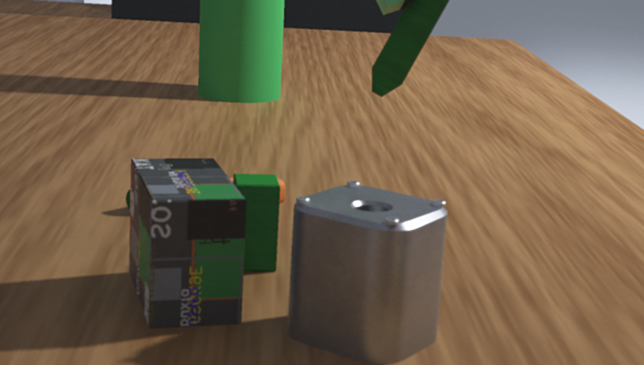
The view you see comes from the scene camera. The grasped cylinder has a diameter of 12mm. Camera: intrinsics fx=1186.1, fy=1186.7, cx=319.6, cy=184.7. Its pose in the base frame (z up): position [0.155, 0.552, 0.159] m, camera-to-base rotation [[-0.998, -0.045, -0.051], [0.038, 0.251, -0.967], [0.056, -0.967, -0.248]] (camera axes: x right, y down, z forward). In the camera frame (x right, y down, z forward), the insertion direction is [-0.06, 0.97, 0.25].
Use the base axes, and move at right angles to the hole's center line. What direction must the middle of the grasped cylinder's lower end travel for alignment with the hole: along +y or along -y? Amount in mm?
5.4 mm +y

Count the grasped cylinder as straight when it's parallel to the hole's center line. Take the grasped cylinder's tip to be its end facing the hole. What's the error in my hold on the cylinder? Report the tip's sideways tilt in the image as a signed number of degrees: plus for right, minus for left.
-25°

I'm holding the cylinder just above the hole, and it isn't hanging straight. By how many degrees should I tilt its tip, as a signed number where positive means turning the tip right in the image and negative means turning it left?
25°

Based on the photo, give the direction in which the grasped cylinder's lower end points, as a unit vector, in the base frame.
[0.44, 0.12, -0.89]

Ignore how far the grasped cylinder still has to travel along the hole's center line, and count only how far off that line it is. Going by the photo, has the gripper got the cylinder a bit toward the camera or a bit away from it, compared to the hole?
A bit away from the camera, 5.3 mm.

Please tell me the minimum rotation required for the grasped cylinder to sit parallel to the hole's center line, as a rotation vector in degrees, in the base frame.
[-7, 26, 0]

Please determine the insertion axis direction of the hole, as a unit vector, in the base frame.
[0.00, 0.00, -1.00]

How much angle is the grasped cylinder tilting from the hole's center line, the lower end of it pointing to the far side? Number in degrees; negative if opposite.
-10

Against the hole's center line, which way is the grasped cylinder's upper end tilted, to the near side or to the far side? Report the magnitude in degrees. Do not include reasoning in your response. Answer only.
10° to the far side
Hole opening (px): (371, 206)
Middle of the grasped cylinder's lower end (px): (376, 94)
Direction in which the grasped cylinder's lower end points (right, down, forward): [-0.49, 0.87, 0.09]
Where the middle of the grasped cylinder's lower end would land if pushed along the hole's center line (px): (369, 202)
